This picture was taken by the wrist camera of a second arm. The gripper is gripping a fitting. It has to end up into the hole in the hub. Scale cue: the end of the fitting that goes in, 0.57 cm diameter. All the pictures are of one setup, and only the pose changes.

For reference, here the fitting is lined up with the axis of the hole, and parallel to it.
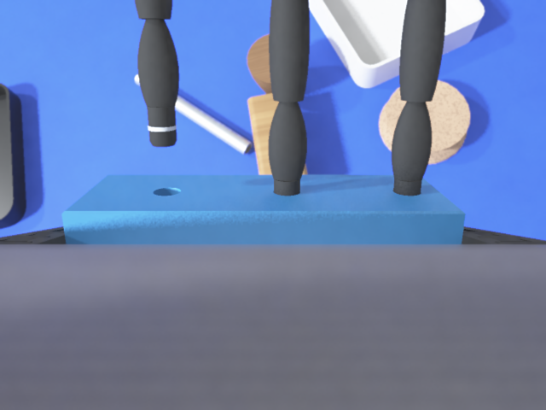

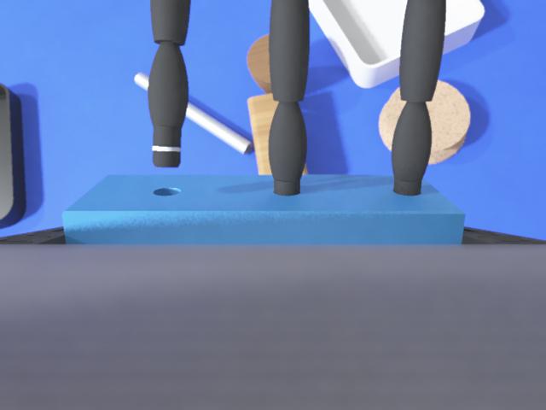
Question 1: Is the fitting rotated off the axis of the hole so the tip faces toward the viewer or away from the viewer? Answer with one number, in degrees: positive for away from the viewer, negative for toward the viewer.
-11
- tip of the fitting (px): (166, 167)
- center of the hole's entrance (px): (166, 191)

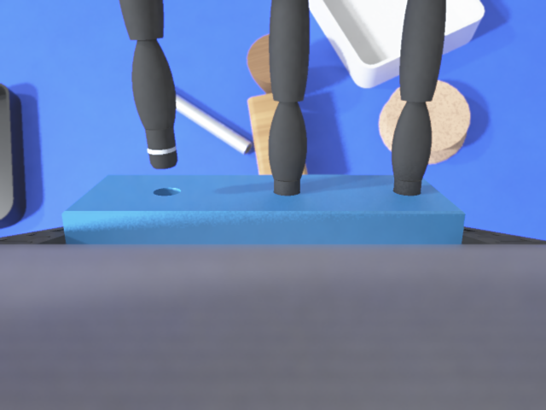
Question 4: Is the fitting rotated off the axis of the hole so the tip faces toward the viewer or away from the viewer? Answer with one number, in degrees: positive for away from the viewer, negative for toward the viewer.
+3
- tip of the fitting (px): (164, 165)
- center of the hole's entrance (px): (166, 191)
